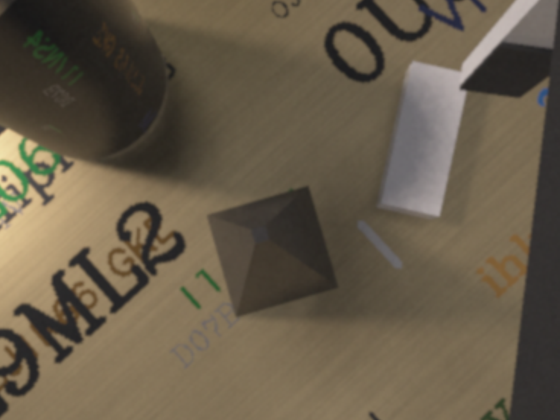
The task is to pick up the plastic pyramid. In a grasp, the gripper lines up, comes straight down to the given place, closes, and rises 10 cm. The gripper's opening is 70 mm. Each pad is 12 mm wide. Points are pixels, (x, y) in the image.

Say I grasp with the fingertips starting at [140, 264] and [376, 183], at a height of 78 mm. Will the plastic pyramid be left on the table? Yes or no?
No
